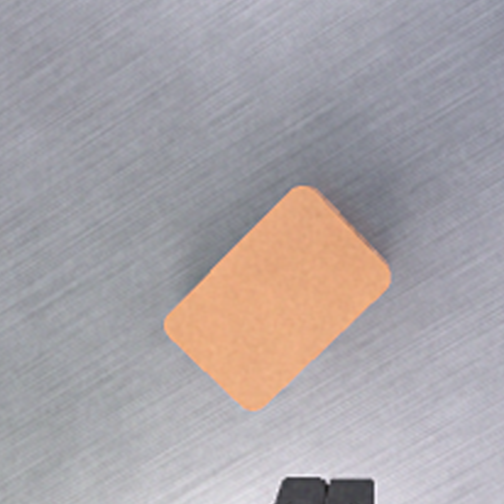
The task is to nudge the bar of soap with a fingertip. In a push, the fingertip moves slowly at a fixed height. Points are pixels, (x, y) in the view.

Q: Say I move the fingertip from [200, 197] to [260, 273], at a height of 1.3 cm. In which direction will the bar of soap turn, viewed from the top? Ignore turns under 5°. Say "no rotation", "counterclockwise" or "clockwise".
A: no rotation
